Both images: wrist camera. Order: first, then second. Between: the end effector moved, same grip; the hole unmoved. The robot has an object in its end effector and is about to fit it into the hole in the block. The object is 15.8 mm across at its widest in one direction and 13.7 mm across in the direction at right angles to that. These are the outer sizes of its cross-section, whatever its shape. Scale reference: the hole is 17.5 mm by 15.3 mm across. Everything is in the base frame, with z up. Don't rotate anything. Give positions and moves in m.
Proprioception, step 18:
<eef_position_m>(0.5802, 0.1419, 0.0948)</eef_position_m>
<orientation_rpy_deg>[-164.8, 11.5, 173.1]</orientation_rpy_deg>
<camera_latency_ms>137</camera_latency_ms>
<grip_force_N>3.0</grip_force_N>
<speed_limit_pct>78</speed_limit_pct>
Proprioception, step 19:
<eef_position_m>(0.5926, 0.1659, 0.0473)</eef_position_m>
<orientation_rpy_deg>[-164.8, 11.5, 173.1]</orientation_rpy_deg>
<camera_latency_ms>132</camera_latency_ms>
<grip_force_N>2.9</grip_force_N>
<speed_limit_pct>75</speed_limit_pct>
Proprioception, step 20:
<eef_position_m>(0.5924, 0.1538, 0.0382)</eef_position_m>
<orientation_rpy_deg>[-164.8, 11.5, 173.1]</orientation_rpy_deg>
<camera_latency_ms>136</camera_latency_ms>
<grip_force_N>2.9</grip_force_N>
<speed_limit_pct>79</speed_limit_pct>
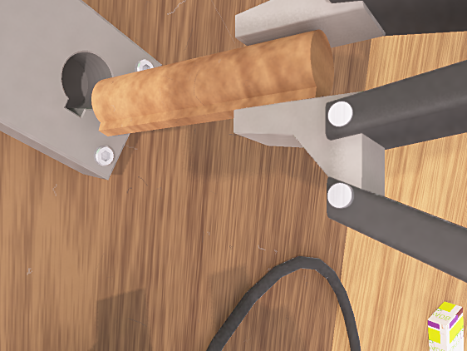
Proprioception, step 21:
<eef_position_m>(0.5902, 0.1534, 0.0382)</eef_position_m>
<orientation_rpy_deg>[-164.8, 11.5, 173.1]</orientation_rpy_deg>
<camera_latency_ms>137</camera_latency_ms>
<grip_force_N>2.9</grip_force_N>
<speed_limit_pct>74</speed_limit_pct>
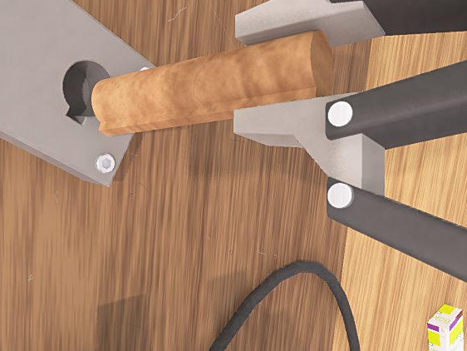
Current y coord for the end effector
0.1534

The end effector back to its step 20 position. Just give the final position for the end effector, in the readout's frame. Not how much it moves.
(0.5924, 0.1538, 0.0382)

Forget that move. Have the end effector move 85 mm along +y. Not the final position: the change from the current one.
(0.0000, 0.0850, 0.0000)

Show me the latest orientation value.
[-164.8, 11.5, 173.1]
